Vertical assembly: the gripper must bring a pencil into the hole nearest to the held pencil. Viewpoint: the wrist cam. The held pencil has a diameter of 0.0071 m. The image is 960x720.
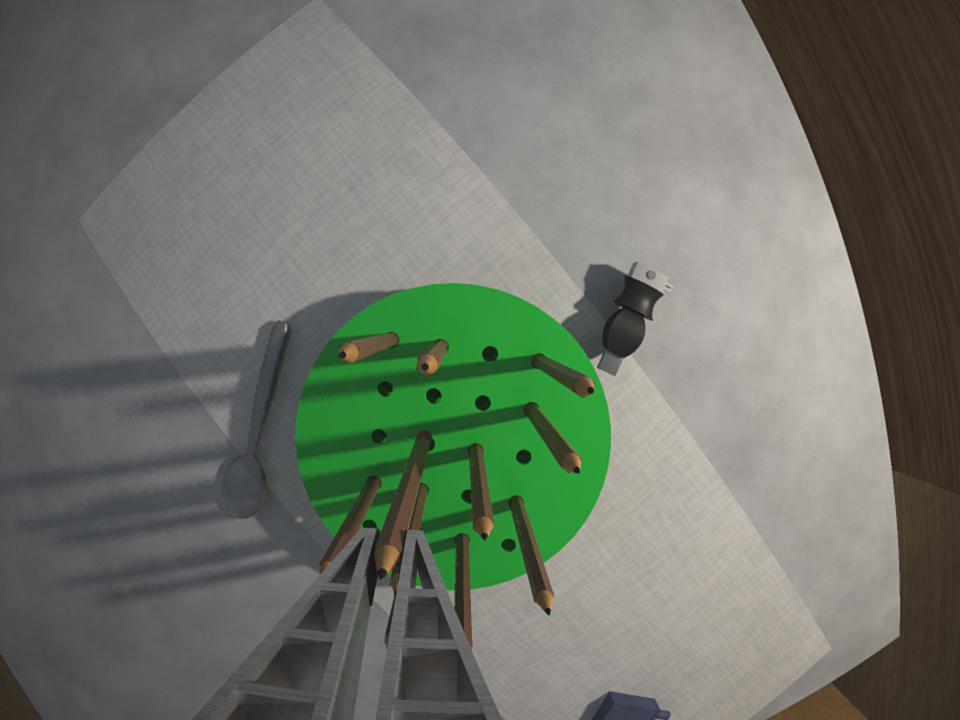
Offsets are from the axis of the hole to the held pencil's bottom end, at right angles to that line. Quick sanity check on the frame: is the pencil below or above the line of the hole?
Above
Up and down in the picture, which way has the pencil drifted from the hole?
Up
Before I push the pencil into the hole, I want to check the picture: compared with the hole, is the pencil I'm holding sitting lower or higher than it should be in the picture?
higher
